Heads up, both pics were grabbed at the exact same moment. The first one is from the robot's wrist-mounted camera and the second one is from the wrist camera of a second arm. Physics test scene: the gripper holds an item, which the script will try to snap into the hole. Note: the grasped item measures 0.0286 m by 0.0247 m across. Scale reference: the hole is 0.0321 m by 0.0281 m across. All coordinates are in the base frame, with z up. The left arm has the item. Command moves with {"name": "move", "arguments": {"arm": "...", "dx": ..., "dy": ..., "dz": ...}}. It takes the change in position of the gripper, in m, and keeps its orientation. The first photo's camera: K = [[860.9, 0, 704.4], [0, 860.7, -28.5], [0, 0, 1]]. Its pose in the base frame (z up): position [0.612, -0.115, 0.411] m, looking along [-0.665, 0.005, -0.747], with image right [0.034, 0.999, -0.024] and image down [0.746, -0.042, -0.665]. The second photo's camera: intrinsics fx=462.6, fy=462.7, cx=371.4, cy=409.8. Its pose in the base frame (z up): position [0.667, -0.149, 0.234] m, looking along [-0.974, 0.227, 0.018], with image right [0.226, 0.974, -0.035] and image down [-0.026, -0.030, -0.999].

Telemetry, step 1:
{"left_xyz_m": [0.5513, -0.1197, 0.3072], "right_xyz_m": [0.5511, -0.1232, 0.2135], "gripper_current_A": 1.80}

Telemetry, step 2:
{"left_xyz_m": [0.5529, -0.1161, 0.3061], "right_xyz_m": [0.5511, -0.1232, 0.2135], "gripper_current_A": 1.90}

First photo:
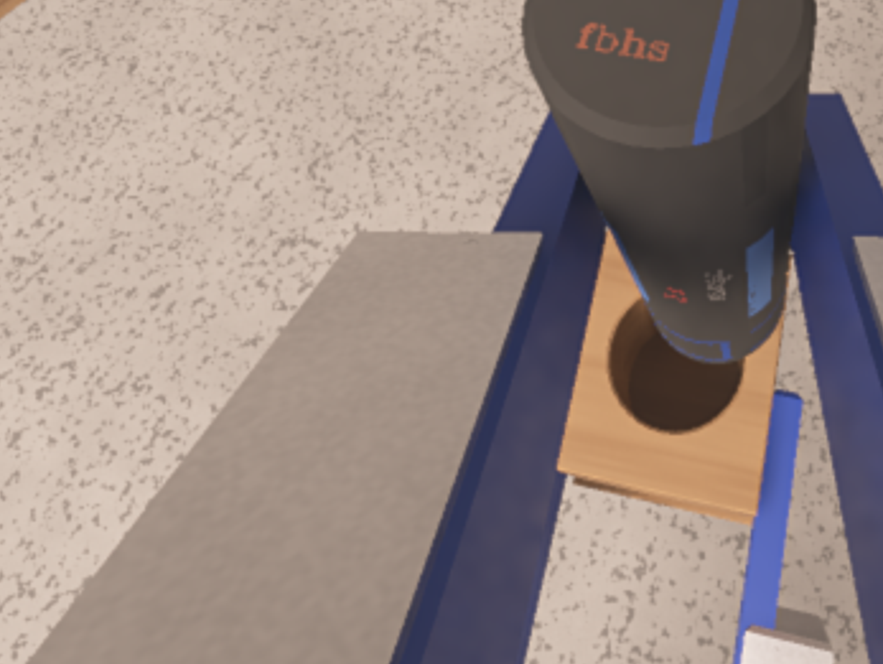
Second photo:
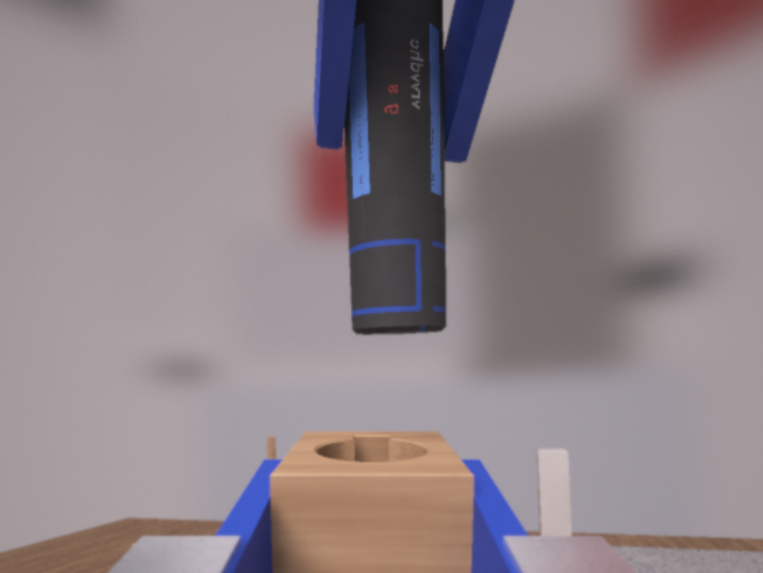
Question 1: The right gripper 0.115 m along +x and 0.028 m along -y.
{"name": "move", "arguments": {"arm": "right", "dx": 0.1150, "dy": -0.0280, "dz": 0.0000}}
